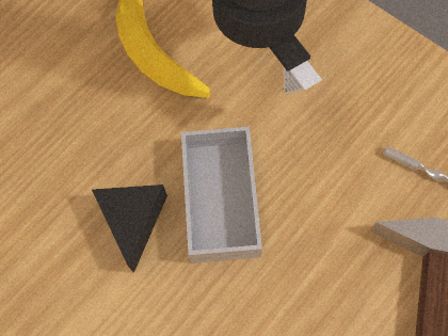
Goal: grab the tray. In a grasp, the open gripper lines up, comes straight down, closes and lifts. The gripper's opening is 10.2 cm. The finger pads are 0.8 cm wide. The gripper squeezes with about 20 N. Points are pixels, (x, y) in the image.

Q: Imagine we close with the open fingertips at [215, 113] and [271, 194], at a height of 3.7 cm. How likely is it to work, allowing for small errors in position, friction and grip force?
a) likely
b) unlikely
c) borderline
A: b
